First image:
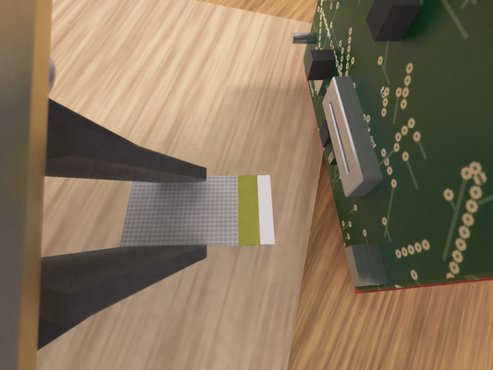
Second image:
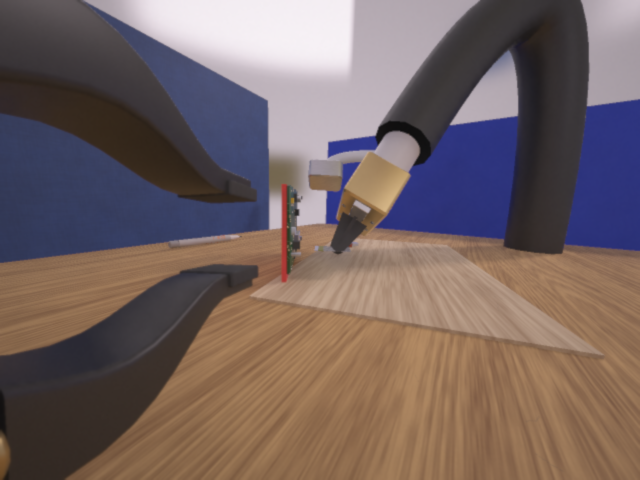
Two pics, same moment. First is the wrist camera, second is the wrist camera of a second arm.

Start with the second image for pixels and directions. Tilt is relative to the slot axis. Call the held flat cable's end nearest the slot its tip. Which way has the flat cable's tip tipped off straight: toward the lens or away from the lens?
Away from the lens, by 2.9°.

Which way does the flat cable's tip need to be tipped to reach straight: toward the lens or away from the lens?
Toward the lens, by 2.9°.

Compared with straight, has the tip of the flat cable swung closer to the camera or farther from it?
farther

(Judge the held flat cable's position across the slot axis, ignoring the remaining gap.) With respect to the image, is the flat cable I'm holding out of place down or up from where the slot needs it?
down

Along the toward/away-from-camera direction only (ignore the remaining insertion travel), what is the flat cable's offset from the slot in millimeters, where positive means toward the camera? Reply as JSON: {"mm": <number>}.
{"mm": -17}

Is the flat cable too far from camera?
Yes
